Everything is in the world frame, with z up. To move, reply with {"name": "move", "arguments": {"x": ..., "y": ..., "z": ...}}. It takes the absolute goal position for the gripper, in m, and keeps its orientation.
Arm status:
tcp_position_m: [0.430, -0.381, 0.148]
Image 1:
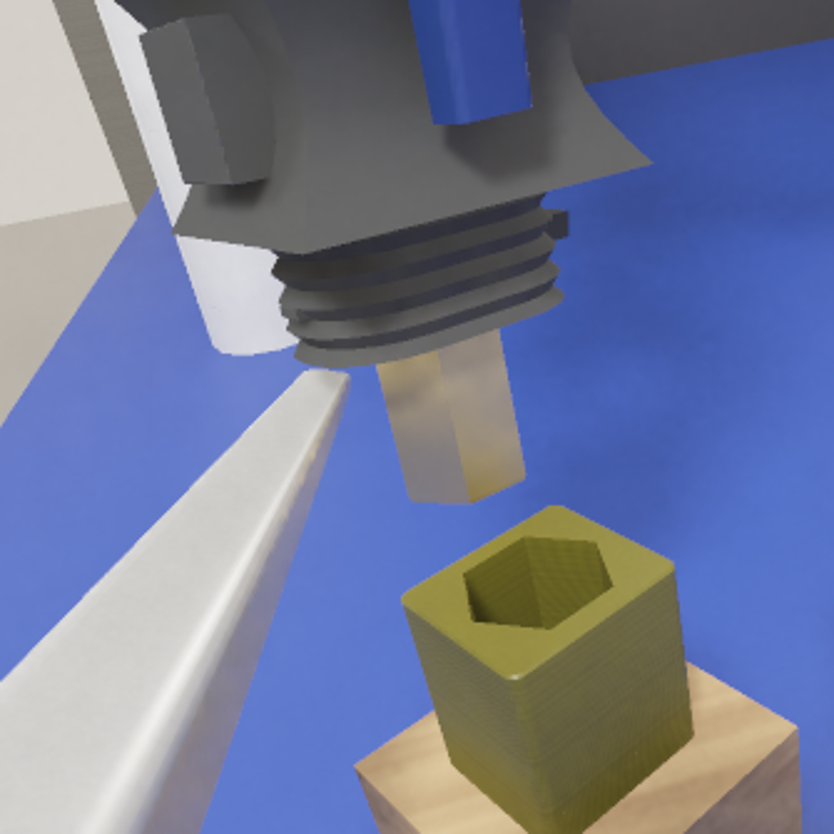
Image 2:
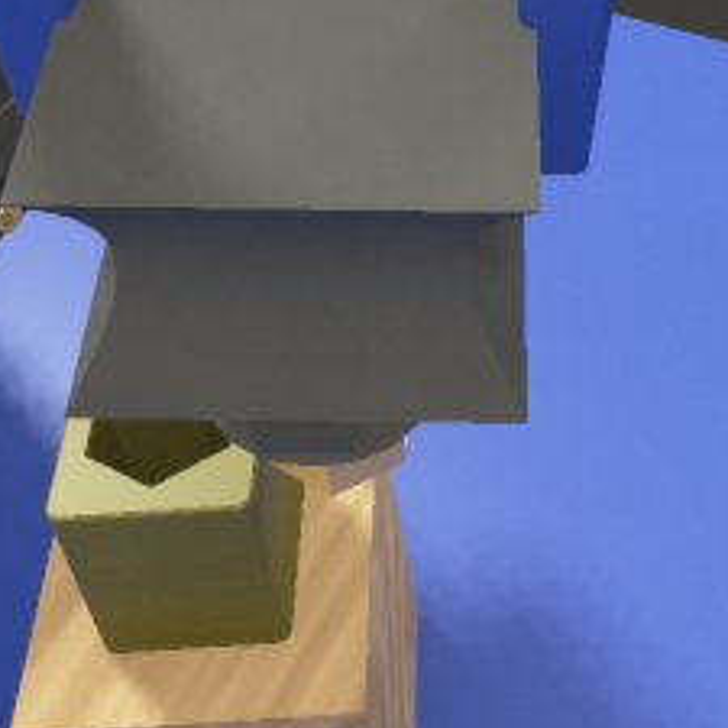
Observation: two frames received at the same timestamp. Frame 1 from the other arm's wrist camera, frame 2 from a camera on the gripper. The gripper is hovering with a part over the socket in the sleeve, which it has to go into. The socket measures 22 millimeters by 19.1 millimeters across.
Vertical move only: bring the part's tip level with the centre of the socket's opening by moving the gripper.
{"name": "move", "arguments": {"x": 0.430, "y": -0.381, "z": 0.144}}
